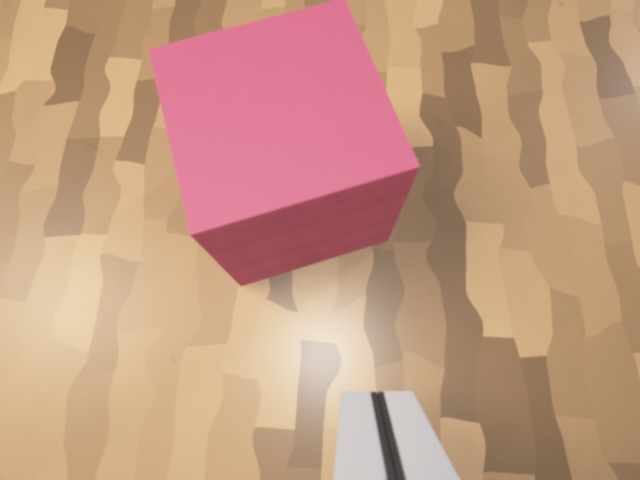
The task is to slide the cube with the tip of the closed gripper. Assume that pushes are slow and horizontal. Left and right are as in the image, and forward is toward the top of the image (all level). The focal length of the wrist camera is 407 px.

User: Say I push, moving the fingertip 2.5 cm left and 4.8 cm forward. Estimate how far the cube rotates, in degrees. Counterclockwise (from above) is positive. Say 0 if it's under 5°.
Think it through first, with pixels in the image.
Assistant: The push goes from (376, 440) to (268, 232).
In the image, it goes mostly up.
The center of mass is at (286, 159). Projected to the push's height, it's at (289, 172).
The push's line passes left of the center of mass.
Pushing up, left of the center of mass, turns it clockwise.
Answer: -21

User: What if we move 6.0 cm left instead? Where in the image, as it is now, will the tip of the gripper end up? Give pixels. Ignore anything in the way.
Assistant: (102, 439)
